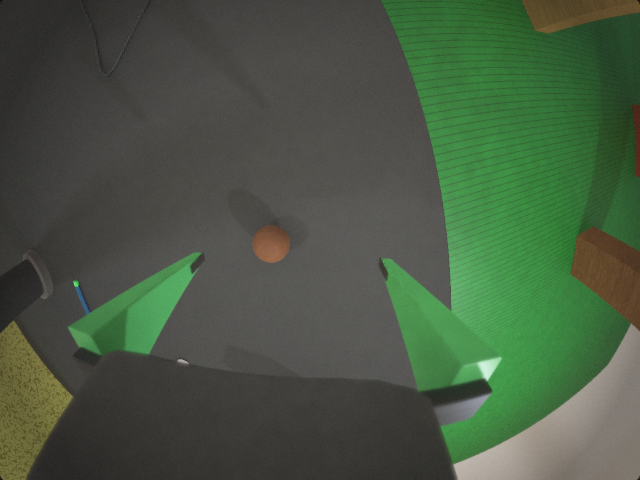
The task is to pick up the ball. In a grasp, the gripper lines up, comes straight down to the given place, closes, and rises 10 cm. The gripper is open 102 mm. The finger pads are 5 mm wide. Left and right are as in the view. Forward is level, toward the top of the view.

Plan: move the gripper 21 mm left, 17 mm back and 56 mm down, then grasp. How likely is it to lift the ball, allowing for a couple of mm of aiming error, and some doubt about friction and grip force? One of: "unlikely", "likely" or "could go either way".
could go either way

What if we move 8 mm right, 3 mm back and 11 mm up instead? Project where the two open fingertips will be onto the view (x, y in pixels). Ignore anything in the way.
(211, 269) and (397, 275)

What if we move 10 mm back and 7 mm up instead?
(203, 275) and (379, 282)
